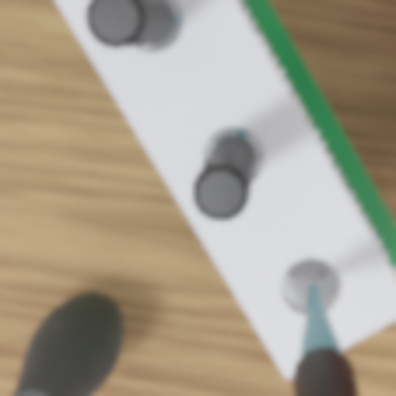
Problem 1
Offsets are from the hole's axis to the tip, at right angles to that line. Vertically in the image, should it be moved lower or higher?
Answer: Lower
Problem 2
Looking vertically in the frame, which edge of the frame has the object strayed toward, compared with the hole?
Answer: The top edge
